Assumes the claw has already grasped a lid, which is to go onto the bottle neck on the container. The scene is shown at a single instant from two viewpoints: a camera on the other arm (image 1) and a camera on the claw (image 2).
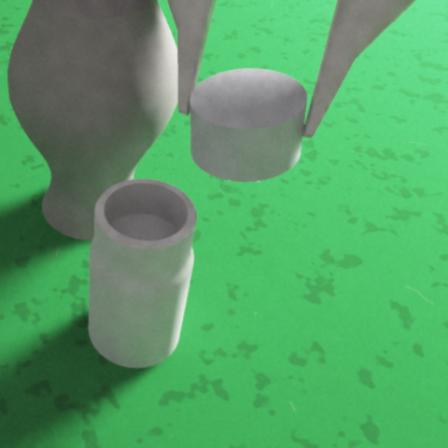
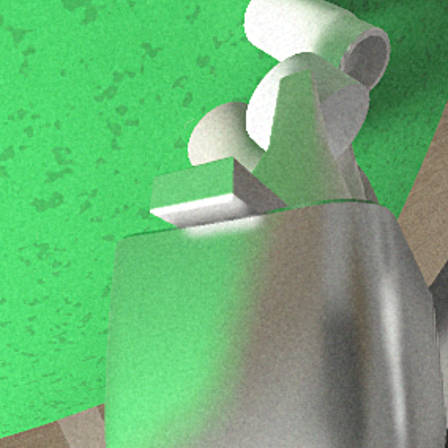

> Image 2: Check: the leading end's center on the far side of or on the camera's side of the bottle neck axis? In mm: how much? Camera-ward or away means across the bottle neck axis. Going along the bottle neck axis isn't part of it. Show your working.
Image 2: leading end at (287, 98), bottle neck at (366, 65)
Image 1: leading end at (244, 149), bottle neck at (145, 210)
Let g be the gap along the axis, d the offset away from image 2's camera, and s the offset downward in image 2
s ≈ 26.5 mm
In image 2 it looks -18.2 mm out along the axis: 0.83 g + 0.55 d - 0.05 s = -18.2
In image 1 it looks 31.8 mm across the axis (right is positive): -0.99 d - 0.15 s = 31.8
Solving: g = 3.6 mm, d = -36.1 mm
Answer: camera's side, 36.1 mm
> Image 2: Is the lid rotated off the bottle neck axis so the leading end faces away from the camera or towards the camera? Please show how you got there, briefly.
Leading end at (287, 98)
20 mm back along its center line: (328, 131)
If it were straight, that would be at (326, 127)
The difference has a component of 4.5 px away from the camera
At about 1.75 px/mm, that's 4.5 / 1.75 = 2.6 mm
Its back end leans asin(2.6 / 20) = 7° that way, so its leading end points towards the camera
Answer: towards
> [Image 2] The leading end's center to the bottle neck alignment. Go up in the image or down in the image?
up
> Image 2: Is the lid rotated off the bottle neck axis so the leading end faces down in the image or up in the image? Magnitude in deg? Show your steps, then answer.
Leading end at (287, 98)
20 mm back along its center line: (328, 131)
If it were straight, that would be at (326, 127)
The difference has a component of 3.0 px down in the image
At about 3.13 px/mm, that's 3.0 / 3.13 = 1.0 mm
Its back end leans asin(1.0 / 20) = 3° that way, so its leading end points up in the image
Answer: up, 3°
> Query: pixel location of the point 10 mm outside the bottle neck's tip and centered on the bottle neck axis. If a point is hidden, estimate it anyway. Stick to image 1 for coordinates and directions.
(147, 187)
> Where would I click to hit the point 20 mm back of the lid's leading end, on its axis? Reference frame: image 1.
(247, 100)
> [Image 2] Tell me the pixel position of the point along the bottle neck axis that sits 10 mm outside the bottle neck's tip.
(384, 75)
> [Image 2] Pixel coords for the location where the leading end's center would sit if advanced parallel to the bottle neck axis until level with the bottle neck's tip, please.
(281, 94)
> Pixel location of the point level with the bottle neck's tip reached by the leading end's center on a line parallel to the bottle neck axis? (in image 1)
(242, 157)
